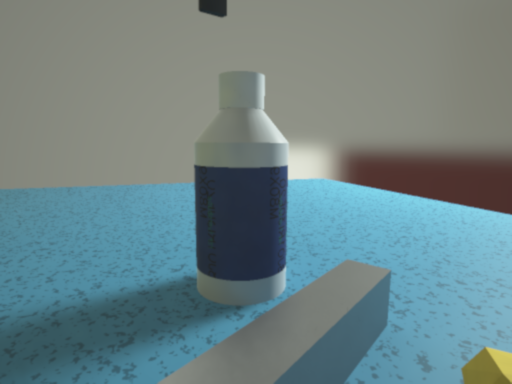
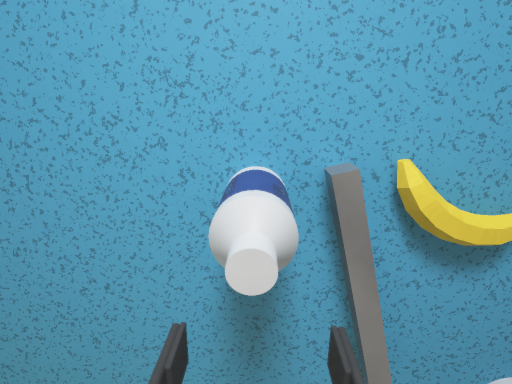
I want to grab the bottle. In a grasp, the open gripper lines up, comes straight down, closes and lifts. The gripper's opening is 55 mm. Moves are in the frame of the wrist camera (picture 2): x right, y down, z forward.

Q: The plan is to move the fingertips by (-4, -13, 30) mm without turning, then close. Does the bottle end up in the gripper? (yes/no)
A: no

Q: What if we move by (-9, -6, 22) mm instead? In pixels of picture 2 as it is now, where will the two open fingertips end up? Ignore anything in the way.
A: (179, 303) and (298, 306)
